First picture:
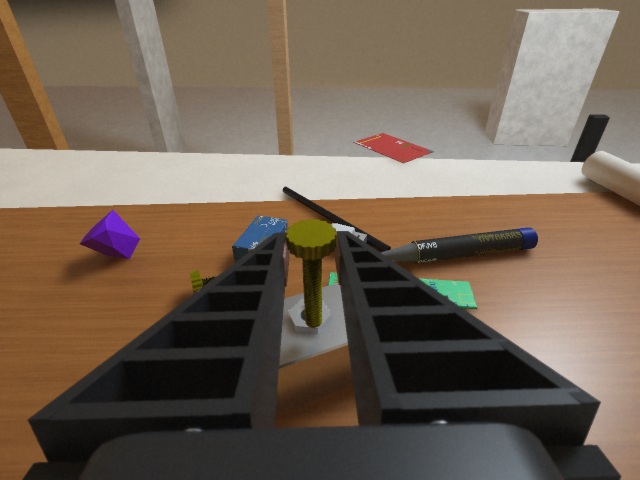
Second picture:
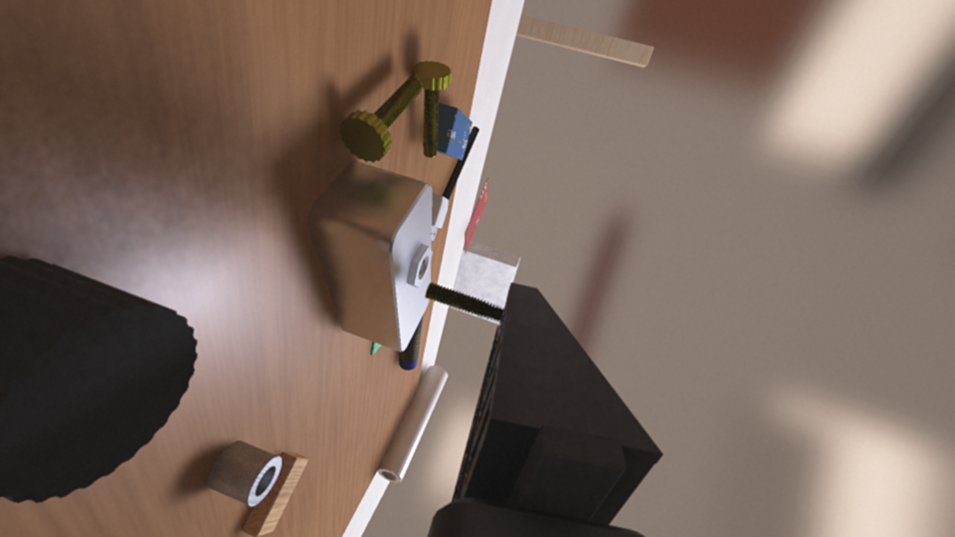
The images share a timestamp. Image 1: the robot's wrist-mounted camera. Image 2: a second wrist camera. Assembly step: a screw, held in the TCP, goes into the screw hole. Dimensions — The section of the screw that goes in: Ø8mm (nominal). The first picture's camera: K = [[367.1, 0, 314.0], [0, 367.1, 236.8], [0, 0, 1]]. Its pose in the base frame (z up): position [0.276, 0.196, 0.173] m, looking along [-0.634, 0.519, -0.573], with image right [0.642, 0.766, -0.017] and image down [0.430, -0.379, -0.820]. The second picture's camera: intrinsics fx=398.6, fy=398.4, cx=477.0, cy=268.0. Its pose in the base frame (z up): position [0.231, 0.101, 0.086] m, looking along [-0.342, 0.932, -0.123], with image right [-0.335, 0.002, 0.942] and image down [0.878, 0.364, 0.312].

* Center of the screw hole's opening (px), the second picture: (423, 267)
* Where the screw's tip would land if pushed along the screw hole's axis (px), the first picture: (313, 333)
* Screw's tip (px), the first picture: (313, 321)
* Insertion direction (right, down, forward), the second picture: [-0.94, -0.31, 0.12]
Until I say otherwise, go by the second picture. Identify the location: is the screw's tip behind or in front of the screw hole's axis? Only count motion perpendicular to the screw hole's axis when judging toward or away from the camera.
In front
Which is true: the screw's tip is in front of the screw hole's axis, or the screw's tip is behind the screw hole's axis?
In front
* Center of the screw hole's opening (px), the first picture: (309, 312)
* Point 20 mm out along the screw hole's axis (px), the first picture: (308, 282)
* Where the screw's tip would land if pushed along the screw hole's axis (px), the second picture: (412, 284)
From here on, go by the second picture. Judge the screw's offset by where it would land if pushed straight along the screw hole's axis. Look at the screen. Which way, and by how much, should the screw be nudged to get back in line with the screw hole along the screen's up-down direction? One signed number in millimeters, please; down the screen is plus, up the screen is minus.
-8.9 mm
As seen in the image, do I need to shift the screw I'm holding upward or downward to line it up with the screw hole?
upward
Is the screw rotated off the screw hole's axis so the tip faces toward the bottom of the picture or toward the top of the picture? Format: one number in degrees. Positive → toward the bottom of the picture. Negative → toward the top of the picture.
0
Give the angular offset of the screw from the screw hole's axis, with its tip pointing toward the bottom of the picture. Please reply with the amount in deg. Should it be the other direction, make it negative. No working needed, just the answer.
0
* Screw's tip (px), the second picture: (428, 289)
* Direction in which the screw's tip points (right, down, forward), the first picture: [0.02, 0.82, 0.57]
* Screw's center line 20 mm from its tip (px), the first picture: (312, 289)
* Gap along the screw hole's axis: 7.7 mm
